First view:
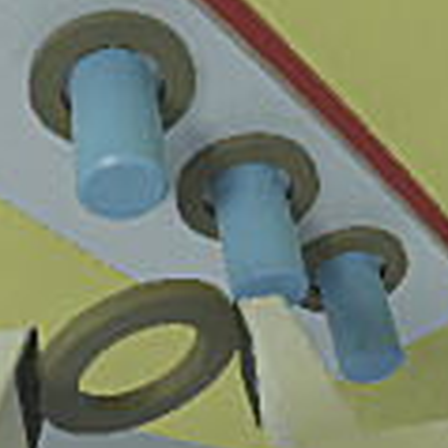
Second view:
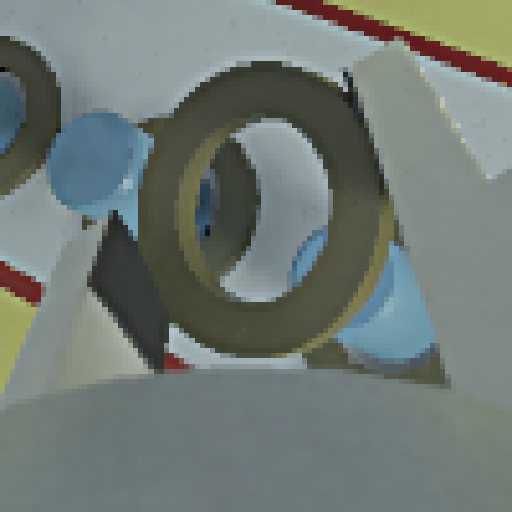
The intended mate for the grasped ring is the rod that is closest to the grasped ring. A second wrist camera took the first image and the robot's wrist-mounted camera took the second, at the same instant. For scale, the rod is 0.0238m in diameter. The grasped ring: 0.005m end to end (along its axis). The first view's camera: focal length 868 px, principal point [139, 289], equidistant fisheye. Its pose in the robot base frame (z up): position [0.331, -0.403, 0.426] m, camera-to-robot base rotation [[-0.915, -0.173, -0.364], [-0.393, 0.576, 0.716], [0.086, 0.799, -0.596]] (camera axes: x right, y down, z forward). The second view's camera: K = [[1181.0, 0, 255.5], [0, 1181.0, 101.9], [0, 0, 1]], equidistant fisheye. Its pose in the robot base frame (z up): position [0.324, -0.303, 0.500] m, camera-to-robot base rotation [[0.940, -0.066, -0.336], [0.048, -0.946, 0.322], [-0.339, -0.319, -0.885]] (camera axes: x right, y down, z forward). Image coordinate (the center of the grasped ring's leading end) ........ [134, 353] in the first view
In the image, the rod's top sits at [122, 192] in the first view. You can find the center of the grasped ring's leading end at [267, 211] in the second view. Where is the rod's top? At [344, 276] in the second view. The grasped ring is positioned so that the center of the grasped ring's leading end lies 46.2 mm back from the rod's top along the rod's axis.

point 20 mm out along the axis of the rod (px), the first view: [129, 254]
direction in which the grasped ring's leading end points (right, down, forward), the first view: [-0.39, -0.72, 0.57]
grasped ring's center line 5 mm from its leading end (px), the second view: [249, 209]
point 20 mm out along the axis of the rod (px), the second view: [314, 256]
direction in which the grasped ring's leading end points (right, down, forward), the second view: [0.58, 0.15, 0.80]
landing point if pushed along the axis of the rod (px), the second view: [344, 266]
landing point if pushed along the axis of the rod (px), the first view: [119, 198]
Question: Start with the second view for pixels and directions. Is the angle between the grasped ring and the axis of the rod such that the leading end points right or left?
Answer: right
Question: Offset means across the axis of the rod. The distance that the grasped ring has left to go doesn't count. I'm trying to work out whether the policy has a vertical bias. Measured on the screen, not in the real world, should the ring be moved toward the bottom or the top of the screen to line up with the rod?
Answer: Bottom
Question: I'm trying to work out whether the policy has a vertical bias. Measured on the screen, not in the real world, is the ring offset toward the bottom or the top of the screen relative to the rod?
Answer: Top
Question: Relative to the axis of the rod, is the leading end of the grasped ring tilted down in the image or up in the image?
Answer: up
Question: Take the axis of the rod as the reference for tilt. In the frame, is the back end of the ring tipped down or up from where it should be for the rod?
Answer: down
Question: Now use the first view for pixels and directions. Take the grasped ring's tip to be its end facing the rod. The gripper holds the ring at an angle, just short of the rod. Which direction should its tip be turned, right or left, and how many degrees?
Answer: Right, 18 degrees
